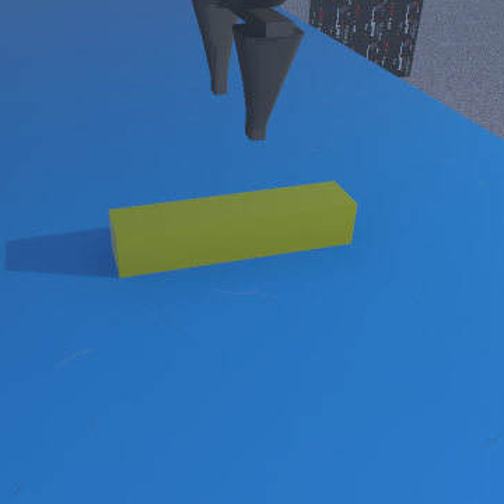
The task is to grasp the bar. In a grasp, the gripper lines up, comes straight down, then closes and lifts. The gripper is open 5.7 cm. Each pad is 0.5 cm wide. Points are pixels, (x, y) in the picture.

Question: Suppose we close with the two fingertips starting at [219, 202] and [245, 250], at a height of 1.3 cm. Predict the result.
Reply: It's held firmly, and lifts cleanly.
